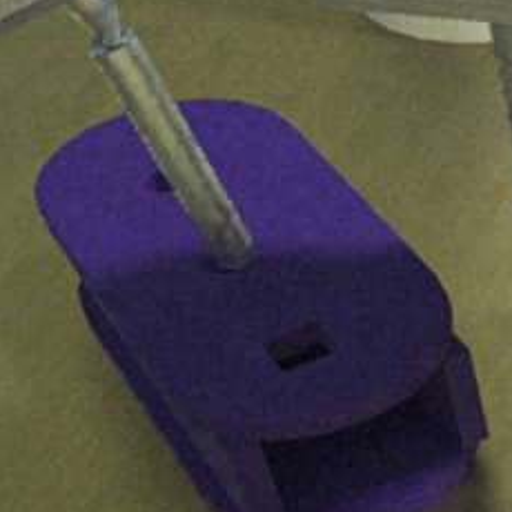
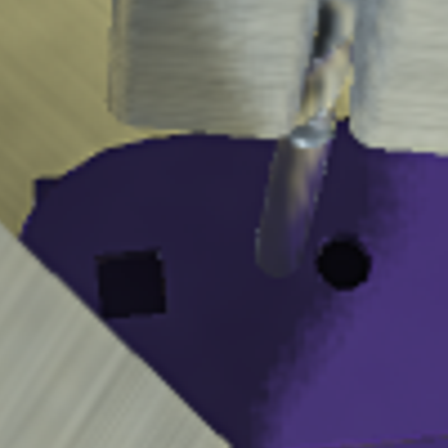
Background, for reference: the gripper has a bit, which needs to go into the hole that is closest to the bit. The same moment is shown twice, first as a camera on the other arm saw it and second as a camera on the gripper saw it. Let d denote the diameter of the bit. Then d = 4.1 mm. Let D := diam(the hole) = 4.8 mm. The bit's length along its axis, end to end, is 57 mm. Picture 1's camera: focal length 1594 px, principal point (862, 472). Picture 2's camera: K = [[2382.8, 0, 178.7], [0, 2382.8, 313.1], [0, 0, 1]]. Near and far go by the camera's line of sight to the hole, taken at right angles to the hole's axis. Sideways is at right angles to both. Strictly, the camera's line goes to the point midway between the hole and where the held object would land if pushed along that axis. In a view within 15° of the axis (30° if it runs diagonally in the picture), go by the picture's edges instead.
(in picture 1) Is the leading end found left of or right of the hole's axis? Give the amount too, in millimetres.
right, 0.9 mm
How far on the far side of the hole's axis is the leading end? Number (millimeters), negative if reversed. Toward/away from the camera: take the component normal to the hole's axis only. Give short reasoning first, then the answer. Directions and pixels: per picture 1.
Picture 1: leading end at (239, 259), hole at (229, 258)
Picture 2: leading end at (277, 256), hole at (344, 261)
Let g be the gap along the axis, d the offset away from picture 1's camera, and s the offset to the right in picture 1
s ≈ 0.9 mm
In picture 1 it looks -0.4 mm out along the axis: 0.84 g + 0.54 d = -0.4
In picture 2 it looks -5.3 mm across the axis (right is positive): 0.93 d + 0.36 s = -5.3
Solving: g = 3.4 mm, d = -6.0 mm
=> -6.0
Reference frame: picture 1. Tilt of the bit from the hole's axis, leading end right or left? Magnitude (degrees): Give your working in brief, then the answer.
Leading end at (239, 259)
20 mm back along its center line: (141, 91)
If it were straight, that would be at (178, 79)
The difference has a component of 39.6 px left
At about 11.67 px/mm, that's 39.6 / 11.67 = 3.4 mm
Its top leans asin(3.4 / 20) = 10° that way, so its leading end points right
=> right, 10°
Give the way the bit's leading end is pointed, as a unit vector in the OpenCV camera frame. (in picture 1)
[0.16, 0.66, 0.73]
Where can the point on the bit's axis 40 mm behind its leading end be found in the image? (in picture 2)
(329, 29)
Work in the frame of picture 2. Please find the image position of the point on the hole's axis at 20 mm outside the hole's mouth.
(373, 202)
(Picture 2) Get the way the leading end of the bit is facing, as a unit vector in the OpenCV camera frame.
[-0.05, 0.37, 0.93]
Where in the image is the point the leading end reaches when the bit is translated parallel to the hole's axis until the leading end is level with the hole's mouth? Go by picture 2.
(274, 265)
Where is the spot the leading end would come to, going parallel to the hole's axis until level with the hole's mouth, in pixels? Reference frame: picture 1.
(249, 286)
